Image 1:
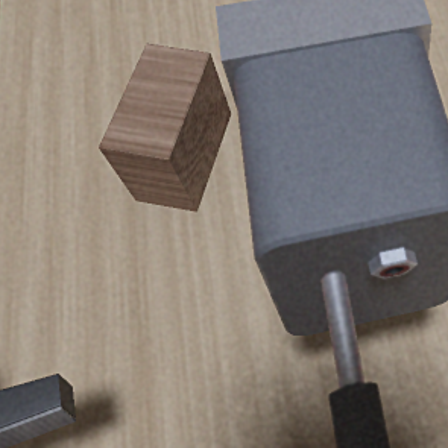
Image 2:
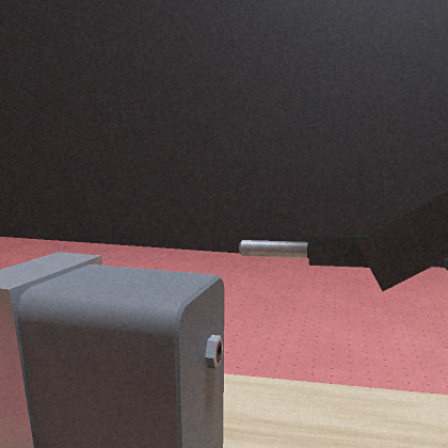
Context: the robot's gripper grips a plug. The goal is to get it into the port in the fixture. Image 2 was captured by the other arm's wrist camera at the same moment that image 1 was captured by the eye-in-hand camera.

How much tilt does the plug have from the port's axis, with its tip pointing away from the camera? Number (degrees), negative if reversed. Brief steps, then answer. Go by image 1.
If it were straight, the plug would be seen about 72° from end-on
It's seen about 70° from end-on
Its tail end leans 72 - 70 = 2° nearer to the camera, so its tip points further from the camera
Answer: 2
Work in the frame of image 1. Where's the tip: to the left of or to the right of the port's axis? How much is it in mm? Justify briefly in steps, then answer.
Tip at [332, 274], port at [394, 270]
Gap along the axis ≈ 9.2 mm
Pushed straight in, it lands at [323, 222]
Its miss has a component of 59.3 px to the left
Scale that way ≈ 5.16 px/mm
Offset = 59.3 / 5.16 = 11.5 mm
Answer: left, 11.5 mm
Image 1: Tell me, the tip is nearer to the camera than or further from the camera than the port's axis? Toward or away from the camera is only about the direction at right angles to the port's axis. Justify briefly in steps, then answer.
Image 1: tip at [332, 274], port at [394, 270]
Image 2: tip at [240, 247], port at [219, 352]
Let g be the gap along the axis, d the offset away from image 1's camera, and s the offset to the right in image 1
s ≈ -11.5 mm
In image 1 it looks -1.7 mm out along the axis: 0.96 g + 0.29 d + 0.01 s = -1.7
In image 2 it looks -27.2 mm across the axis (down is positive): 0.91 d - 0.42 s = -27.2
Solving: g = 9.0 mm, d = -35.2 mm
Answer: nearer
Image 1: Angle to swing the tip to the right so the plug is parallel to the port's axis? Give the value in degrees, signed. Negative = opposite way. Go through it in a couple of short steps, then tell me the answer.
Tip at [332, 274]
20 mm back along its center line: [355, 404]
If it were straight, that would be at [355, 406]
The difference has a component of 0.3 px to the right
At about 6.76 px/mm, that's 0.3 / 6.76 = 0.0 mm
Its tail end leans asin(0.0 / 20) = 0° that way
Answer: 0
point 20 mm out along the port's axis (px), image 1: [417, 369]
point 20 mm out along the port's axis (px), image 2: [282, 359]
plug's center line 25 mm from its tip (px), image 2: [338, 251]
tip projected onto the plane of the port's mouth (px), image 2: [205, 245]
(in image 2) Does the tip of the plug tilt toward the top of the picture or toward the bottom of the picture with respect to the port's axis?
down
